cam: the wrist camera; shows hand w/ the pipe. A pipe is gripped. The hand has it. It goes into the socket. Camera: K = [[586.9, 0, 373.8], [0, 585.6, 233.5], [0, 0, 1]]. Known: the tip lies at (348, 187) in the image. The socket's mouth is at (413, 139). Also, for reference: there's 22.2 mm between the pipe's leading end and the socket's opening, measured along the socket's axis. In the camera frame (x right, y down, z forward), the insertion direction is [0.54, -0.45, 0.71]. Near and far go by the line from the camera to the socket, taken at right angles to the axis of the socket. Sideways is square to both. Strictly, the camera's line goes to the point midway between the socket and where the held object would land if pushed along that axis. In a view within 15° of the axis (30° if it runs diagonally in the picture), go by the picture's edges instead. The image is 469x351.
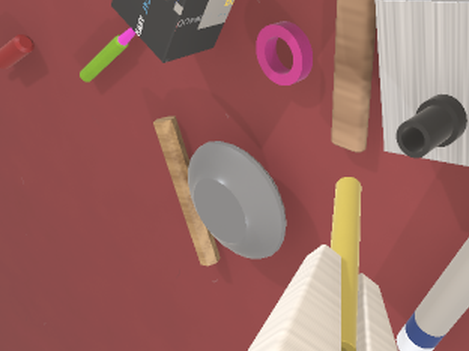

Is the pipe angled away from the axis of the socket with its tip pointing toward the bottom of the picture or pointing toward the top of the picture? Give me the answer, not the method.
up
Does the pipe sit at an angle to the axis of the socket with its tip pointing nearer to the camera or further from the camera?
further
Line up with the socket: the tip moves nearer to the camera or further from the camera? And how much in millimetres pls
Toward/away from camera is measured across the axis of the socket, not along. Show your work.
Tip at (348, 187), socket at (413, 139)
Gap along the axis ≈ 22.2 mm
Pushed straight in, it lands at (388, 159)
Its miss has a component of 31.7 px further from the camera
Scale that way ≈ 2.56 px/mm
Offset = 31.7 / 2.56 = 12.4 mm
Answer: 12.4 mm nearer
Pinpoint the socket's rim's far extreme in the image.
(404, 145)
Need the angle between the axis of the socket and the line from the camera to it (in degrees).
36
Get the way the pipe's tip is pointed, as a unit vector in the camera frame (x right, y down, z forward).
[0.00, -0.63, 0.77]
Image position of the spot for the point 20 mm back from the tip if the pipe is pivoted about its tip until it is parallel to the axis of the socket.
(305, 216)
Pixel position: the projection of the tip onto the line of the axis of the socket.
(373, 166)
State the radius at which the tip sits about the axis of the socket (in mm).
12.4
